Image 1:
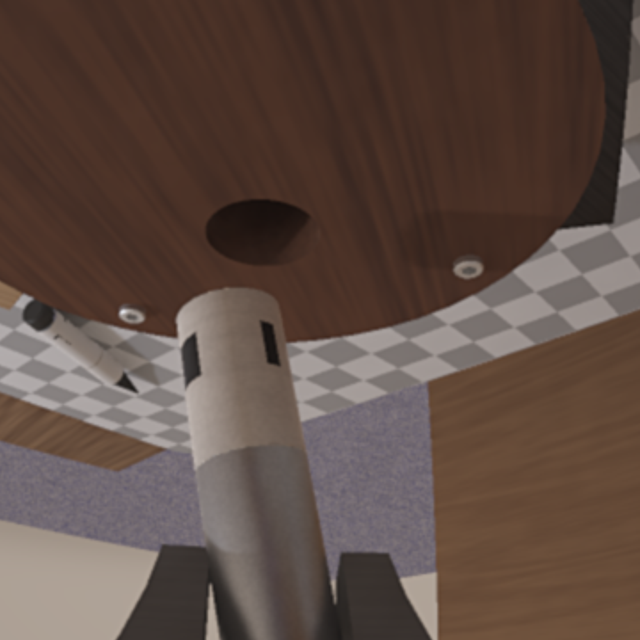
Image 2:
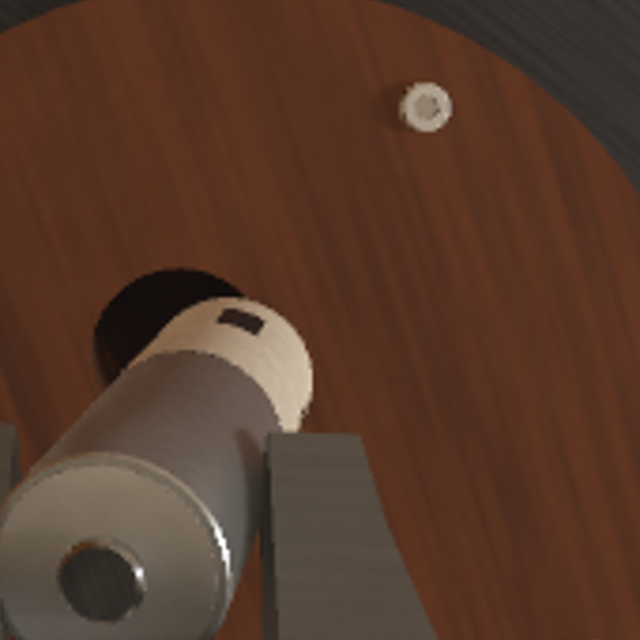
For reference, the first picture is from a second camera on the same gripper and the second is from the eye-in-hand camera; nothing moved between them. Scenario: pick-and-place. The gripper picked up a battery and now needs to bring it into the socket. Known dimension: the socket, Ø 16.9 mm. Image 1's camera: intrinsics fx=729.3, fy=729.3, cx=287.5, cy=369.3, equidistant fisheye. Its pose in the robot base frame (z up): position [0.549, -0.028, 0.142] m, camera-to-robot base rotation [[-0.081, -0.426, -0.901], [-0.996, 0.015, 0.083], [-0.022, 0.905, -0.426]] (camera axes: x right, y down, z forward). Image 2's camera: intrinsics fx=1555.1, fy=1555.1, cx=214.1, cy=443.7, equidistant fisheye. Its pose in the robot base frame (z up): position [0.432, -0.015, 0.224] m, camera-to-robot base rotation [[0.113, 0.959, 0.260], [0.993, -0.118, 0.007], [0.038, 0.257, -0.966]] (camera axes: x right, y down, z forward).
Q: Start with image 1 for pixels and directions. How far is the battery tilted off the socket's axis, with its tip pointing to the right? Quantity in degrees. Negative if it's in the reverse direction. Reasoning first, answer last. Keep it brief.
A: Tip at (228, 313)
30 mm back along its center line: (261, 523)
If it were straight, that would be at (214, 526)
The difference has a component of 46.0 px to the right
At about 8.14 px/mm, that's 46.0 / 8.14 = 5.7 mm
Its tail end leans asin(5.7 / 30) = 11° that way, so its tip points to the left
Final answer: -11
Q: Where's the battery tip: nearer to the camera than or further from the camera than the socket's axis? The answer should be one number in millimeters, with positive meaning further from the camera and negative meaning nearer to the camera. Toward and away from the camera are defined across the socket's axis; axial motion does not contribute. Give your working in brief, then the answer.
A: Tip at (228, 313), socket at (262, 234)
Gap along the axis ≈ 13.1 mm
Pushed straight in, it lands at (233, 236)
Its miss has a component of 3.8 px further from the camera
Scale that way ≈ 3.93 px/mm
Offset = 3.8 / 3.93 = 1.0 mm
Final answer: 1.0
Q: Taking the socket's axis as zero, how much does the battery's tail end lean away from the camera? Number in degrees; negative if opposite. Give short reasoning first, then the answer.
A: If it were straight, the battery would be seen about 61° from end-on
It's seen about 60° from end-on
Its tail end leans 61 - 60 = 1° nearer to the camera, so its tip points further from the camera
Final answer: -1
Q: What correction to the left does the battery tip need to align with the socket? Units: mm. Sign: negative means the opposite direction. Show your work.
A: Tip at (228, 313), socket at (262, 234)
Gap along the axis ≈ 13.1 mm
Pushed straight in, it lands at (233, 236)
Its miss has a component of 28.7 px to the left
Scale that way ≈ 6.79 px/mm
Offset = 28.7 / 6.79 = 4.2 mm
Final answer: -4.2
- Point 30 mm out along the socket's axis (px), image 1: (253, 426)
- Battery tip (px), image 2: (230, 378)
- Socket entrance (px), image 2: (179, 356)
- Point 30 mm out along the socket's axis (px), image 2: (185, 435)
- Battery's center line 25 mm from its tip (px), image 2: (181, 456)
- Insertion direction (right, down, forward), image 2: [-0.04, -0.26, 0.97]
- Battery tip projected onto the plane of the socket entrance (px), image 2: (224, 348)
